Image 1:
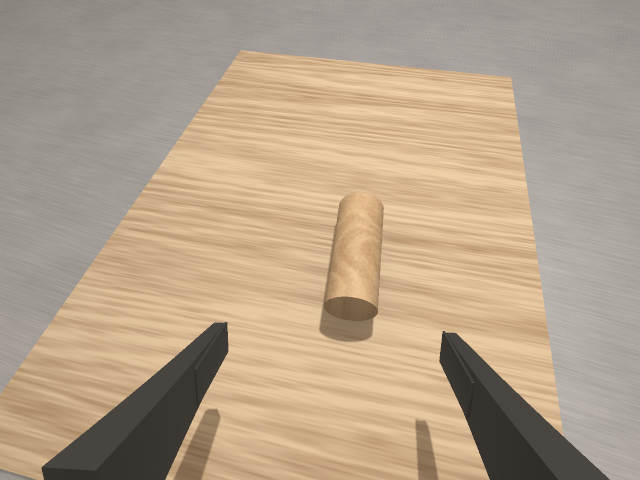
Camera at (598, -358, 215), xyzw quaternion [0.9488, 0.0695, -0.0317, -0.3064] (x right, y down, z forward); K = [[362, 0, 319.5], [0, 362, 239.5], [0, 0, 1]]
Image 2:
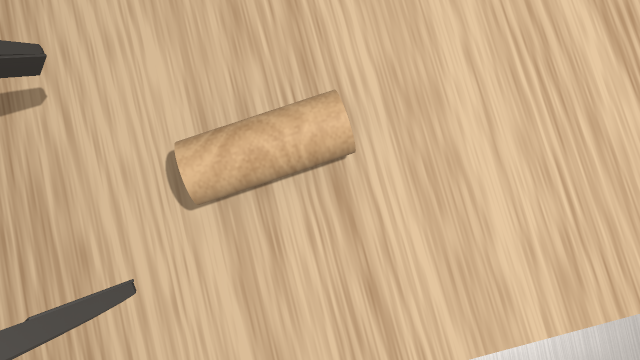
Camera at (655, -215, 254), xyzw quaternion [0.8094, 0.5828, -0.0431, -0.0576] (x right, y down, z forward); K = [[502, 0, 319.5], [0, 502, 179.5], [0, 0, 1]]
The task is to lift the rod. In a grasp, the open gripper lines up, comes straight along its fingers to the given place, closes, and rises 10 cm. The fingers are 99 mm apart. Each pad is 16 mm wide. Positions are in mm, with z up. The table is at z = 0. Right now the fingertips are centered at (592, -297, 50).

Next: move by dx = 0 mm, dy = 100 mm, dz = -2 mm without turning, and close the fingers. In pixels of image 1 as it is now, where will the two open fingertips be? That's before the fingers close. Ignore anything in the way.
(275, 187) and (433, 191)

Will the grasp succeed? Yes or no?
No
